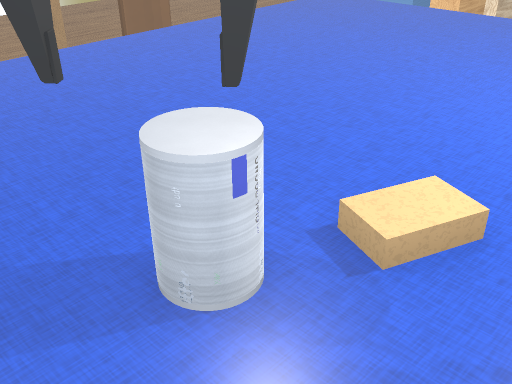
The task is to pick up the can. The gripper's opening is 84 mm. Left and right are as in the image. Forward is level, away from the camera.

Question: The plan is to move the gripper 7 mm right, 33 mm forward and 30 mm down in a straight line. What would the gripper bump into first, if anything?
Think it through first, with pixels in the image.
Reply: Path of the gripper's tip: (140, 83) to (168, 114)
Height above the table: 149 mm to 119 mm
Nothing is in the way.
Answer: Nothing
